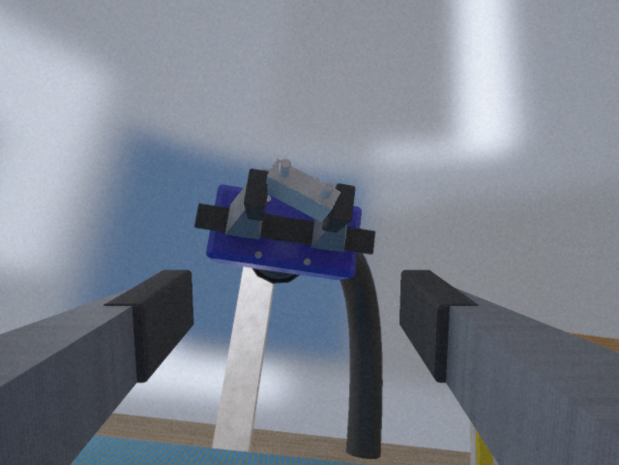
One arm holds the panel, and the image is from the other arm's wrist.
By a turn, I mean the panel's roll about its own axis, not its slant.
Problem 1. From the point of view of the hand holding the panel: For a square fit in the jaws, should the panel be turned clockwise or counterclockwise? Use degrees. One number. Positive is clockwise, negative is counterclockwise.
19

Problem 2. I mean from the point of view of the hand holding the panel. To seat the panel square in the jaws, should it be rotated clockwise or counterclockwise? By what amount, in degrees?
19° clockwise

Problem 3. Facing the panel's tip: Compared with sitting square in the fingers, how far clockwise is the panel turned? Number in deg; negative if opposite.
19
